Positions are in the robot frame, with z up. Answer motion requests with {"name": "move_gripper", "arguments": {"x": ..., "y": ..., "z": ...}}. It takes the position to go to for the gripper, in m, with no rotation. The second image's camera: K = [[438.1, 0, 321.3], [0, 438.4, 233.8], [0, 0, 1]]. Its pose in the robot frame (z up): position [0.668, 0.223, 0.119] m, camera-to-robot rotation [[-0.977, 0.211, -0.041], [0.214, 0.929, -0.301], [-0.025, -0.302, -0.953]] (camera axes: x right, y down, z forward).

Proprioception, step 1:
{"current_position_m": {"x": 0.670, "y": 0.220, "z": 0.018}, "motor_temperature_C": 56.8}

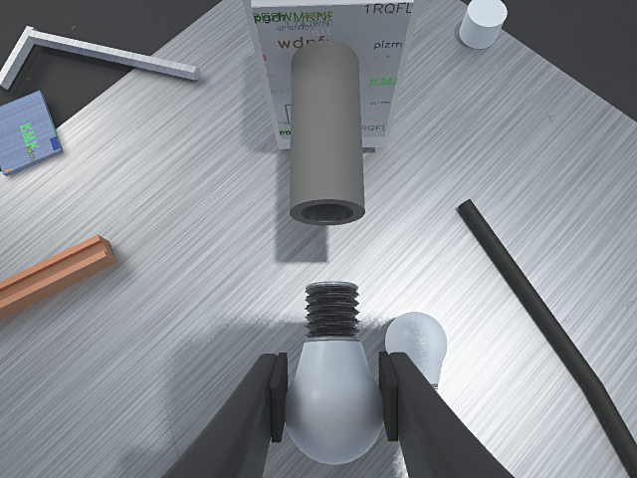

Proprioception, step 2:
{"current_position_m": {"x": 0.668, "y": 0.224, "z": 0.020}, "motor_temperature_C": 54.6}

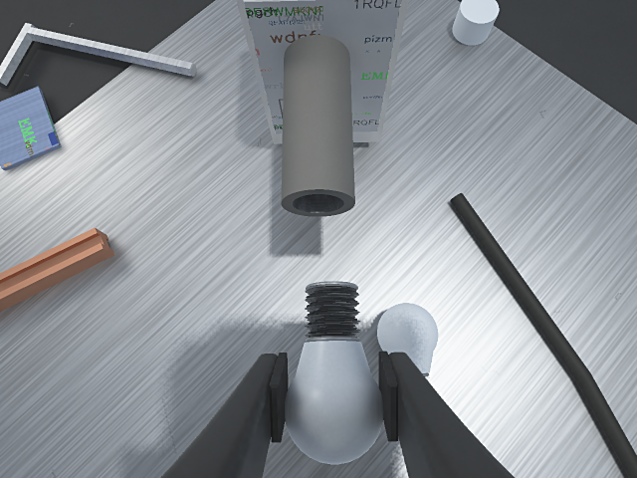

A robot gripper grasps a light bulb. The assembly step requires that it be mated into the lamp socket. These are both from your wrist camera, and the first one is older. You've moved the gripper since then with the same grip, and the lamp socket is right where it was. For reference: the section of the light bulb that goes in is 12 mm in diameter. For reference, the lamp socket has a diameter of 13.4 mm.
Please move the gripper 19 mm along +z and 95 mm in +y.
{"name": "move_gripper", "arguments": {"x": 0.668, "y": 0.319, "z": 0.039}}
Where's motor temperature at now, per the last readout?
54.6 C
